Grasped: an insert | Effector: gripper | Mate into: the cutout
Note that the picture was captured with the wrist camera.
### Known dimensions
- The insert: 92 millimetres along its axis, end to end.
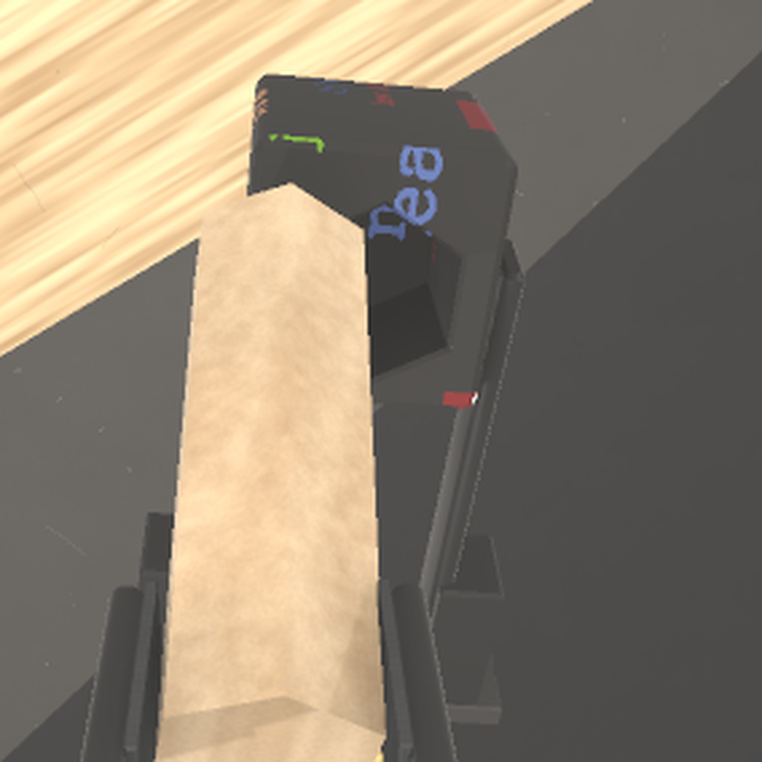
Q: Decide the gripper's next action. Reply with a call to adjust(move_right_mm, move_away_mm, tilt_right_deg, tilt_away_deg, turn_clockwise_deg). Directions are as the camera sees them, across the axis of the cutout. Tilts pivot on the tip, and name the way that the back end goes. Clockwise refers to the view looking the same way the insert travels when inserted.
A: adjust(15.8, 15.7, 4, -20, -3)

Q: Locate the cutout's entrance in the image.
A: (373, 298)

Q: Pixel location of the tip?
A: (277, 255)

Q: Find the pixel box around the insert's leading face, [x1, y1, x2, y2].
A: [195, 186, 361, 317]

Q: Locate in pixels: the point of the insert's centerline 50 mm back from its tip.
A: (272, 487)

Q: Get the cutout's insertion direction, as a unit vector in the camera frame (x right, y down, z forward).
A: [-0.02, -0.49, 0.87]

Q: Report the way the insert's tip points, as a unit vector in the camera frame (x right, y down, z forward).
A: [0.01, -0.76, 0.65]

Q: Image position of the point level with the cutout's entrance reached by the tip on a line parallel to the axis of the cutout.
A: (276, 228)
